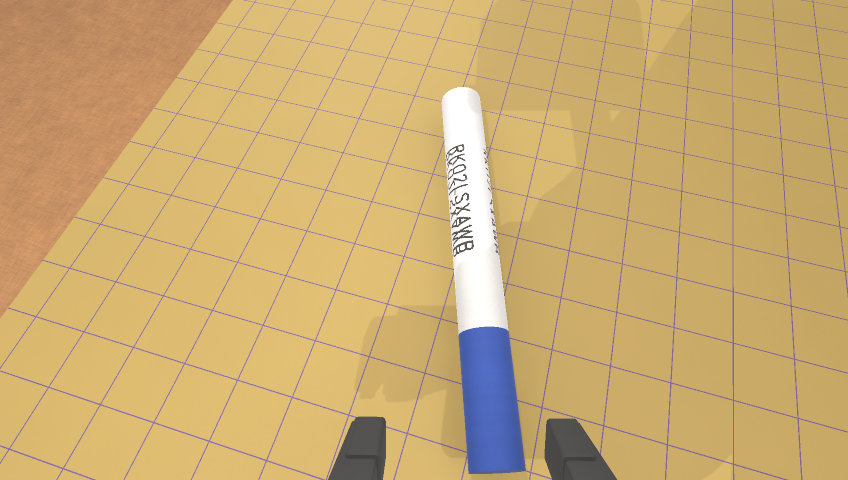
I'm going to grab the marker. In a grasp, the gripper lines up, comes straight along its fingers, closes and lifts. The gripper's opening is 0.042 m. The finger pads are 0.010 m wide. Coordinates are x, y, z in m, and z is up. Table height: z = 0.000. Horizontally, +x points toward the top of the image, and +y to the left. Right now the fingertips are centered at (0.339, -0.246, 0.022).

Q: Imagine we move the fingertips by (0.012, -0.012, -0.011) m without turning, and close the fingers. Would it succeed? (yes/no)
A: yes

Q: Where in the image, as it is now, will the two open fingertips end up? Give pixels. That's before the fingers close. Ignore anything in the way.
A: (431, 398) and (573, 399)

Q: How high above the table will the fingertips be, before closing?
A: 0.011 m
